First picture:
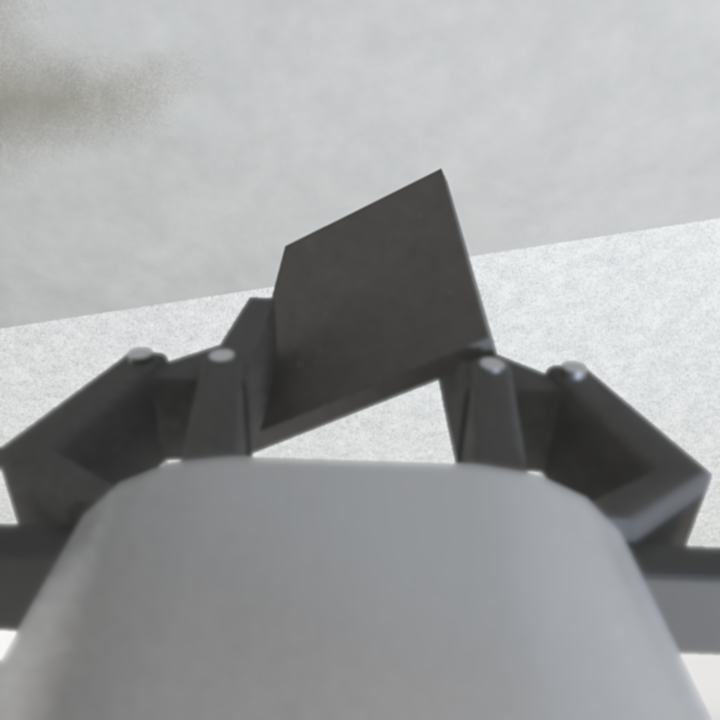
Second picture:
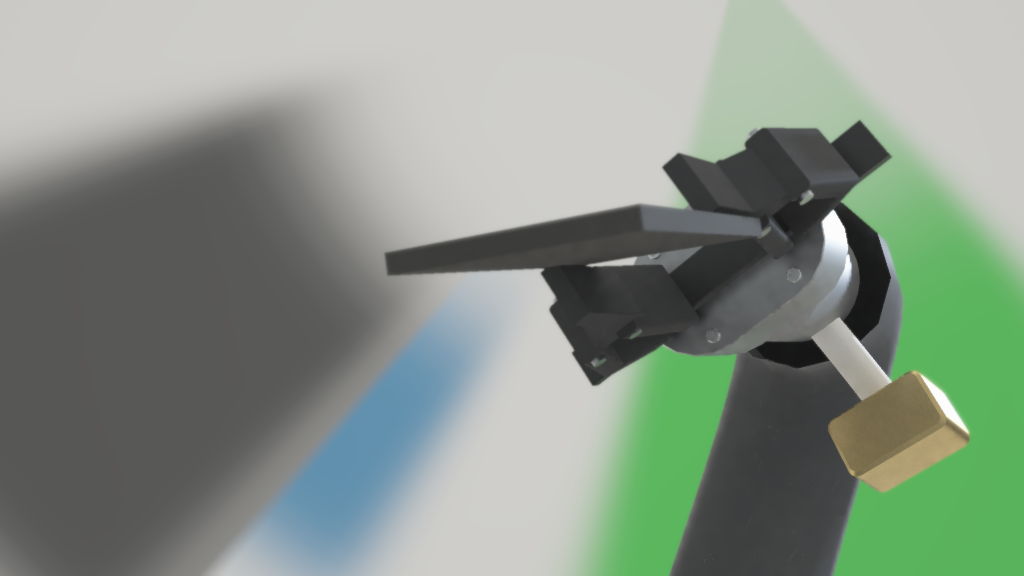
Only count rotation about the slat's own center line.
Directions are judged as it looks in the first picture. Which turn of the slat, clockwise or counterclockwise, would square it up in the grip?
clockwise

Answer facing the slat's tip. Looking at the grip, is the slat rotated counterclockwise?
no

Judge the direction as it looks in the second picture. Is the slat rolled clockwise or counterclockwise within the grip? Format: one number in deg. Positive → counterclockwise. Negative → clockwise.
-29
